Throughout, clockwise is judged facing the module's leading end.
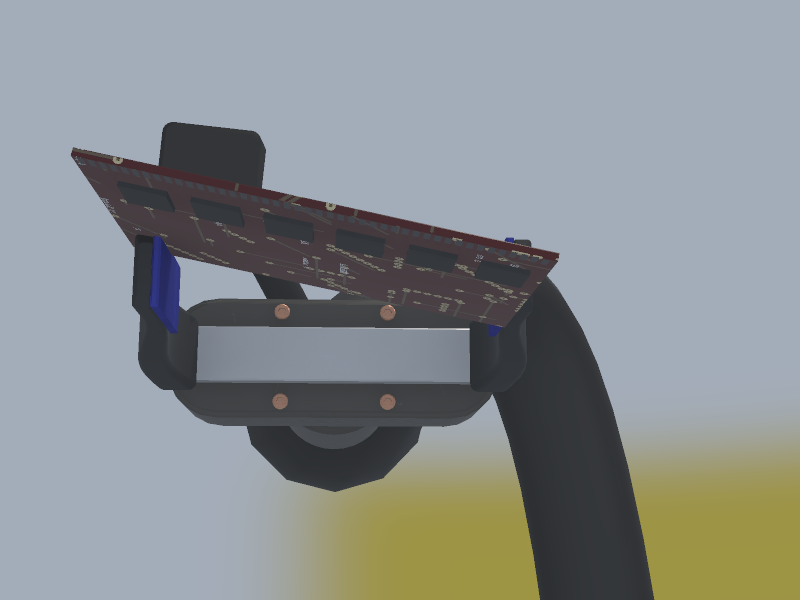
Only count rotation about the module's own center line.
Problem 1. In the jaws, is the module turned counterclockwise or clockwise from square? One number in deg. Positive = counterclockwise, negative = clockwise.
-12
